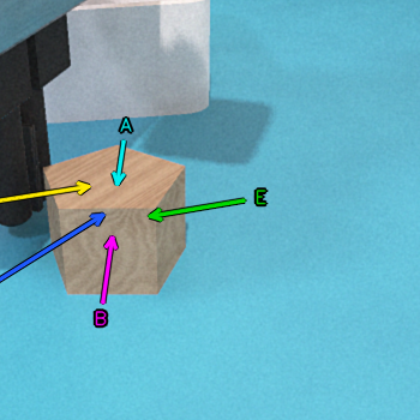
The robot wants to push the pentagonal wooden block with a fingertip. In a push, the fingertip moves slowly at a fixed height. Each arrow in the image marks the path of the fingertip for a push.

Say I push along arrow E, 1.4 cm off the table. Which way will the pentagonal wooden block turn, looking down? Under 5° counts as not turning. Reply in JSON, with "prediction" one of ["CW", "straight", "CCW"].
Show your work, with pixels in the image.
The push goes from (243, 200) to (150, 216).
In the image, it goes mostly left.
The center of mass is at (114, 220).
The push's line passes through the center of mass.
Pushing left, through the center of mass, slides it with almost no turn.
Answer: {"prediction": "straight"}
